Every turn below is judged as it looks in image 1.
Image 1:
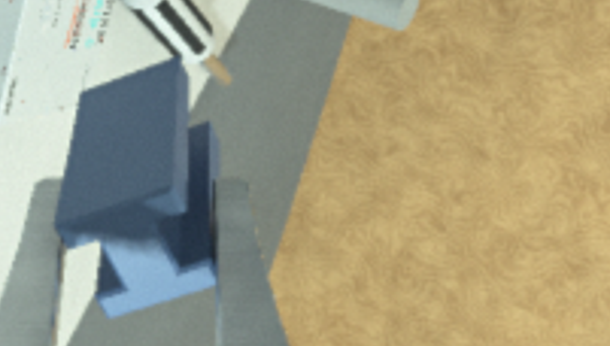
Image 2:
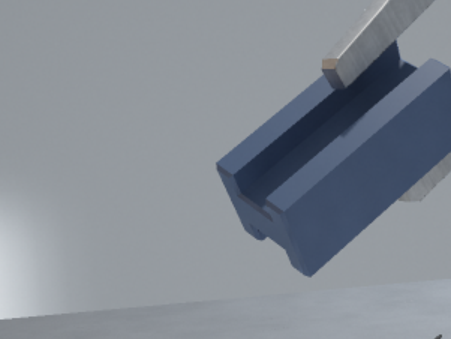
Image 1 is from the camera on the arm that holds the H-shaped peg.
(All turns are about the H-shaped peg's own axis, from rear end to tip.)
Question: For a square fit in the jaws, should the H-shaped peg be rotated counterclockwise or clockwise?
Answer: Clockwise
